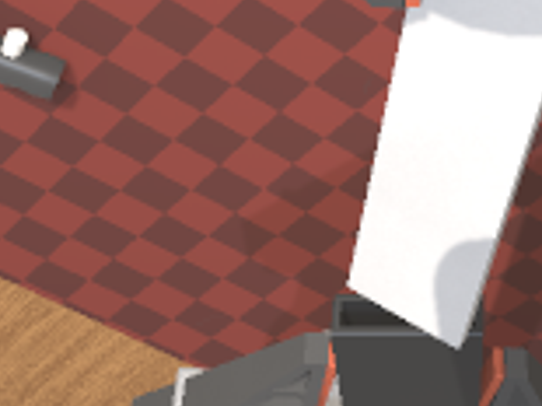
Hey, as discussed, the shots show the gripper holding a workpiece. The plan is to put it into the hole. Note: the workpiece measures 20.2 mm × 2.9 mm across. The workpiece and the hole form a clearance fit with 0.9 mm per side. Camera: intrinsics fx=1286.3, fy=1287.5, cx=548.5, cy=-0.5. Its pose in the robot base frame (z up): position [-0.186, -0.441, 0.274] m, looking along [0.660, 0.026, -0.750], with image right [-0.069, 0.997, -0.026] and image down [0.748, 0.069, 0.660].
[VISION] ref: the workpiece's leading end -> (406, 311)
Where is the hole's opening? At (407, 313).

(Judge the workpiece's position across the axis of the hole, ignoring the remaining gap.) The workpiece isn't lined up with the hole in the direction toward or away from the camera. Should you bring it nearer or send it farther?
Farther
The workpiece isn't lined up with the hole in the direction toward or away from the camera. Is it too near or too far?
Too near
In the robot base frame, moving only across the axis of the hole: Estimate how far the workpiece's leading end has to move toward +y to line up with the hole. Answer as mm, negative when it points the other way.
-0.3
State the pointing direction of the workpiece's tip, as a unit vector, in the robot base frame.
[0.99, -0.16, -0.01]
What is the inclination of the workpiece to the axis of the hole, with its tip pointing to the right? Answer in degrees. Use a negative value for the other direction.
-11
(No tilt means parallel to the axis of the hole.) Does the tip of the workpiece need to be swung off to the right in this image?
Yes.
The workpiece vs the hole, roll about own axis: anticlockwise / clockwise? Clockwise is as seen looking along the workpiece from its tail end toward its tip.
Clockwise
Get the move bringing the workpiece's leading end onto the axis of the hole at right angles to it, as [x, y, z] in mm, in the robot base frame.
[-0.5, -0.3, -2.7]
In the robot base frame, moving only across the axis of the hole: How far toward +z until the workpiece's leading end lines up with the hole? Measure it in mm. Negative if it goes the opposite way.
-2.7
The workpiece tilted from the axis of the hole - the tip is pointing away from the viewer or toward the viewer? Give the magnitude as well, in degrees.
Toward, 8 degrees
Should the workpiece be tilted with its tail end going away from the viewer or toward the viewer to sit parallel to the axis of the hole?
Toward
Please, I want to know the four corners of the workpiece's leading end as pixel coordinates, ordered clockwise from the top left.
(357, 274), (467, 336), (458, 350), (347, 287)
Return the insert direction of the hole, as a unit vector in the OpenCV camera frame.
[-0.06, 0.62, 0.78]
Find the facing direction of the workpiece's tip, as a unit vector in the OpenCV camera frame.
[-0.23, 0.72, 0.66]
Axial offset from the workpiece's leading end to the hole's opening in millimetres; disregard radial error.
6.7 mm
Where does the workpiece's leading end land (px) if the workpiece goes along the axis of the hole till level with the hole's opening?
(407, 329)
